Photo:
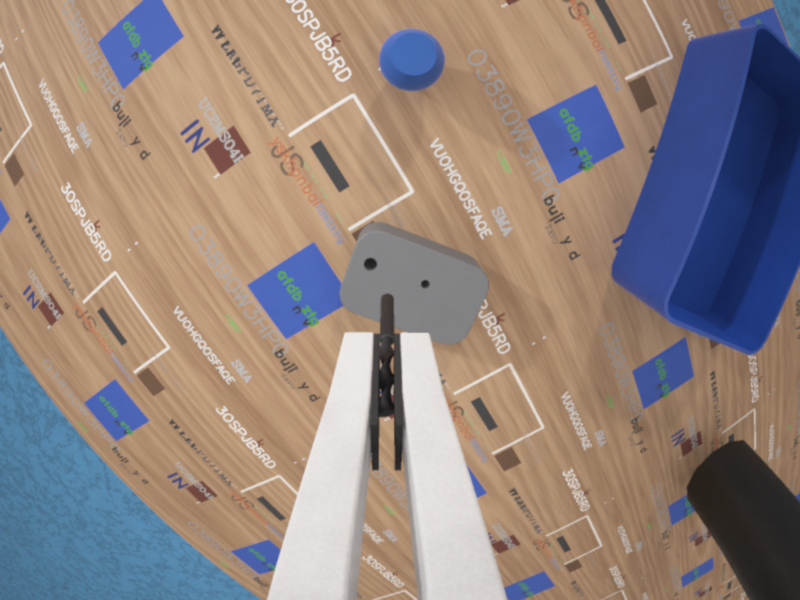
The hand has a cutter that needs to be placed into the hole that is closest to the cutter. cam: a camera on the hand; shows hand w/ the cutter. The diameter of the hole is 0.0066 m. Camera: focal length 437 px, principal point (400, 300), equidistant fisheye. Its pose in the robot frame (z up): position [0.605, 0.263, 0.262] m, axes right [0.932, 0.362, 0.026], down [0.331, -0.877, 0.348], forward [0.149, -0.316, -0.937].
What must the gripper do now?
Swing the cutter's tail end 11 degrees nearer to the camera, pivoting on its leading end. Shift the cutter 8.5 mm to the left and 1.9 mm nearer to the camera. Then push it straight in.

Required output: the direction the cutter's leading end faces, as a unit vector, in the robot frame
[-0.07, 0.19, -0.98]

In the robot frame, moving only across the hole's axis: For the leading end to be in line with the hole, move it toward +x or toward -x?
-x

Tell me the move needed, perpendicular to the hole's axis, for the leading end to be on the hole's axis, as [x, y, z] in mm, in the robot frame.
[-8.7, -0.6, 0.0]

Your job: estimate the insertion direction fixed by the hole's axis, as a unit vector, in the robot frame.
[0.00, 0.00, -1.00]

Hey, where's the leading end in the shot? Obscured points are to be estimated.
(387, 298)

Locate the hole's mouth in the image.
(370, 264)

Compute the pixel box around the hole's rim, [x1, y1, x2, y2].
[364, 258, 377, 270]

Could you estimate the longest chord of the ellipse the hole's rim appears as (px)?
13

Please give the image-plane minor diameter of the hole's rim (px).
13

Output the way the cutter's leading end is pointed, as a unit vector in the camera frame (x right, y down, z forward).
[-0.02, -0.53, 0.85]

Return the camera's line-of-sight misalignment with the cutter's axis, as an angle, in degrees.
32

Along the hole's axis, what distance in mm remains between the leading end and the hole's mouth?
41.9 mm

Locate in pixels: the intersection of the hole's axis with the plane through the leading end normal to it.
(366, 292)

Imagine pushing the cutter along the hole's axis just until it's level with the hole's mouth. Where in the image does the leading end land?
(387, 269)

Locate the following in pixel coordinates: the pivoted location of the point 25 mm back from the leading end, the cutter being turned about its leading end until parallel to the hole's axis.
(387, 323)
